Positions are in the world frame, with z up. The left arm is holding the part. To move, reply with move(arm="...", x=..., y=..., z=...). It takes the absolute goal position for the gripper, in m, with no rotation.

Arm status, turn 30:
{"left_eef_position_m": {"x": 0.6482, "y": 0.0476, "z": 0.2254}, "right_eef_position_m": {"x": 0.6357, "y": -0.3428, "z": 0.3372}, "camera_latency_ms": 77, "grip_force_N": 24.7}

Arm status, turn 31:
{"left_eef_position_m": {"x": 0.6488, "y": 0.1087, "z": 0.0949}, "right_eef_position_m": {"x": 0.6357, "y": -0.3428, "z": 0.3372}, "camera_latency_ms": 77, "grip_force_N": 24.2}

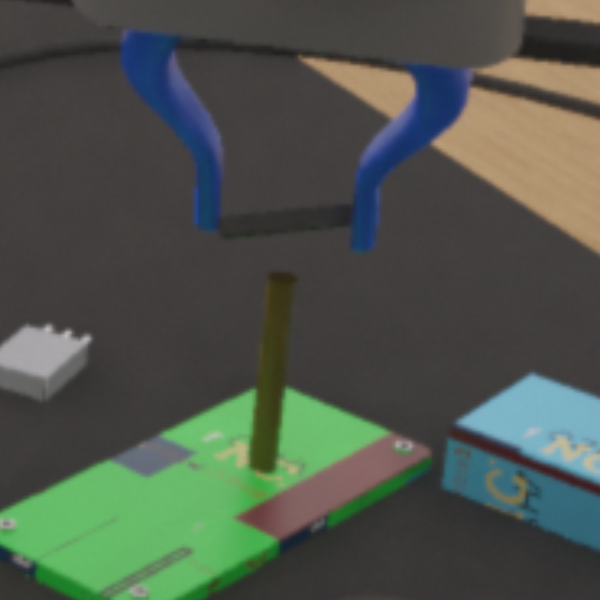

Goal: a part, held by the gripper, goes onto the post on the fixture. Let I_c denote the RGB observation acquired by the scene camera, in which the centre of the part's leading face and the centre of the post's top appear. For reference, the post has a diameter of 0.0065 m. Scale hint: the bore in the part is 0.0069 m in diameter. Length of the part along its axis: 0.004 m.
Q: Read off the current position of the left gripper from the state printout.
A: {"x": 0.6488, "y": 0.1087, "z": 0.0949}
